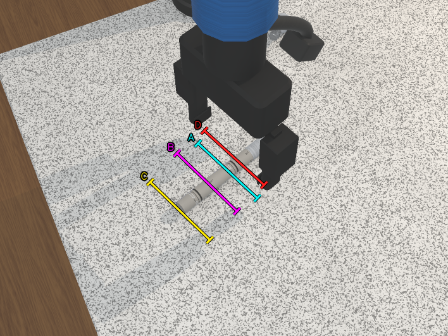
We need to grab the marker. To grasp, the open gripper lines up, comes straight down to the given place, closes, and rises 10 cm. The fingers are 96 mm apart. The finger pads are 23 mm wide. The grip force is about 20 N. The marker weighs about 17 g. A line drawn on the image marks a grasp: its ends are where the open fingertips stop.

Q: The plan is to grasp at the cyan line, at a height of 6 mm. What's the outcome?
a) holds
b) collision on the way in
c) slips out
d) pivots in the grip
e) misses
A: a
